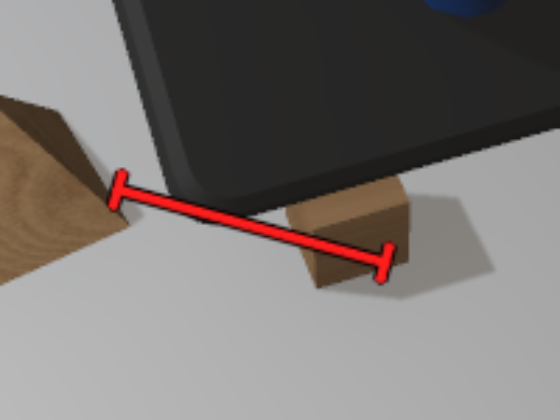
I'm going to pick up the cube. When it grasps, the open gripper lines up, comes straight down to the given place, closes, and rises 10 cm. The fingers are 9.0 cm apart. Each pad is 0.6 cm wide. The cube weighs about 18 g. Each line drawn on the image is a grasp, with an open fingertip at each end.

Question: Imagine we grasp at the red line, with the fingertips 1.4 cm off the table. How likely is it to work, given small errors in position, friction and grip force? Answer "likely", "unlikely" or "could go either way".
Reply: unlikely
